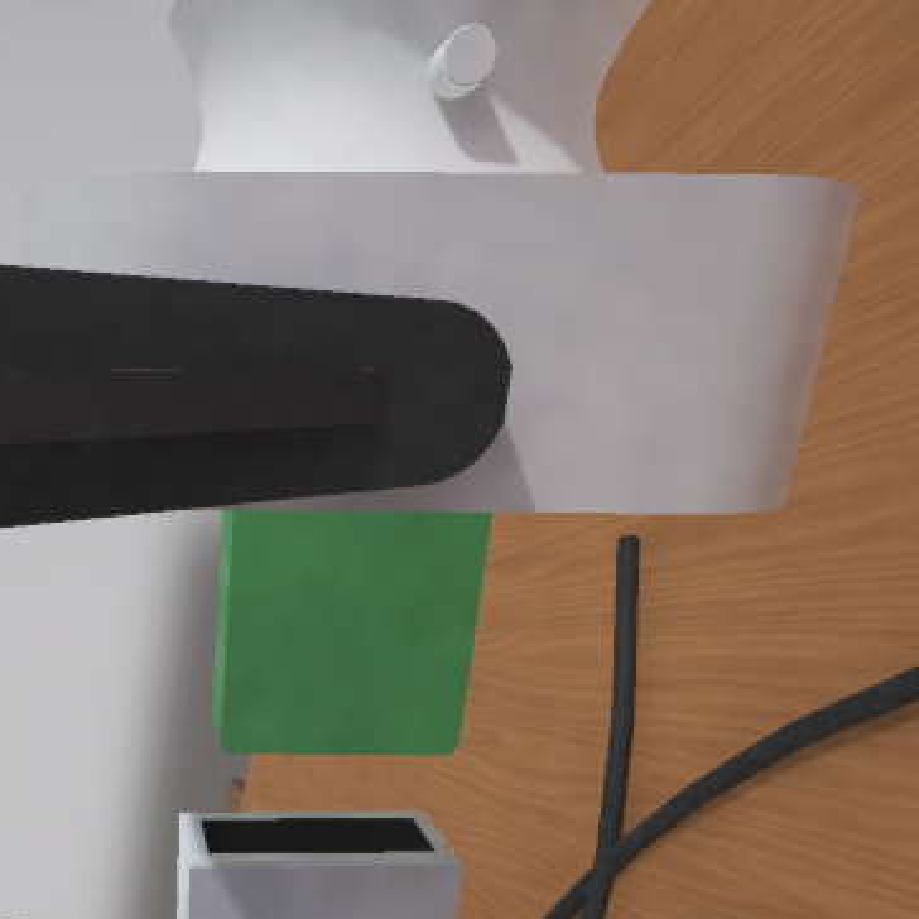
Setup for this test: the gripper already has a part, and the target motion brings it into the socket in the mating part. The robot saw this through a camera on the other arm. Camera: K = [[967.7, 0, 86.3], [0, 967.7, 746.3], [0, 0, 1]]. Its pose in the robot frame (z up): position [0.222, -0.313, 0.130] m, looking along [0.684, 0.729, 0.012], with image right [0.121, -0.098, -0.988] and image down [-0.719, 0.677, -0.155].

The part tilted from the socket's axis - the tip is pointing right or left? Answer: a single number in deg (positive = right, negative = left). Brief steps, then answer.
Tip at [329, 742]
50 mm back along its center line: [386, 157]
If it were straight, that would be at [379, 153]
The difference has a component of 7.0 px right
At about 13.06 px/mm, that's 7.0 / 13.06 = 0.5 mm
Its back end leans asin(0.5 / 50) = 1° that way, so its tip points left
Final answer: -1
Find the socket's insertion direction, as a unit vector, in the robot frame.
[-0.42, 0.90, -0.15]
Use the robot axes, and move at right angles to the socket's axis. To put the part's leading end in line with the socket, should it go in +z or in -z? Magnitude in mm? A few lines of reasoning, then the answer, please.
Move right ≈ -0.8 mm, along [-0.10, -0.21, -0.97]
Move away from the camera ≈ 3.0 mm, along [0.90, 0.39, -0.18]
z: -0.8 × -0.97 + 3.0 × -0.18 = 0.2 mm
Final answer: +z, 0.2 mm
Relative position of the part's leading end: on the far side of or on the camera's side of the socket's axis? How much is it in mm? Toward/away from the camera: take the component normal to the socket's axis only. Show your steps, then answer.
Tip at [329, 742], socket at [313, 835]
Gap along the axis ≈ 11.7 mm
Pushed straight in, it lands at [320, 848]
Its miss has a component of 12.7 px towards the camera
Scale that way ≈ 4.32 px/mm
Offset = 12.7 / 4.32 = 2.9 mm
Final answer: camera's side, 2.9 mm
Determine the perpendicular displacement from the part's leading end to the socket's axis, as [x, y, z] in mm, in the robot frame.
[2.7, 1.3, 0.2]
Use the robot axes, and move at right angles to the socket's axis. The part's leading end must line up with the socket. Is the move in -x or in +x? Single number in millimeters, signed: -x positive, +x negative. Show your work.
Move right ≈ -0.8 mm, along [-0.10, -0.21, -0.97]
Move away from the camera ≈ 3.0 mm, along [0.90, 0.39, -0.18]
x: -0.8 × -0.1 + 3.0 × 0.9 = 2.8 mm
Final answer: -2.8
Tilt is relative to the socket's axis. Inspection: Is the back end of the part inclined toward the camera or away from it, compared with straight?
The back end is inclined 2° away from the camera.
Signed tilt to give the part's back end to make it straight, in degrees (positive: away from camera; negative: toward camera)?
-2°
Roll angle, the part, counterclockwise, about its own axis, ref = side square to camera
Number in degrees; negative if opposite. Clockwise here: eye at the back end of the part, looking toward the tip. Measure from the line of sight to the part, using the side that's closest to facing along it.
15
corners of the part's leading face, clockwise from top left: [216, 730], [427, 731], [450, 755], [225, 753]
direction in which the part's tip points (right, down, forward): [-0.01, 0.94, 0.34]
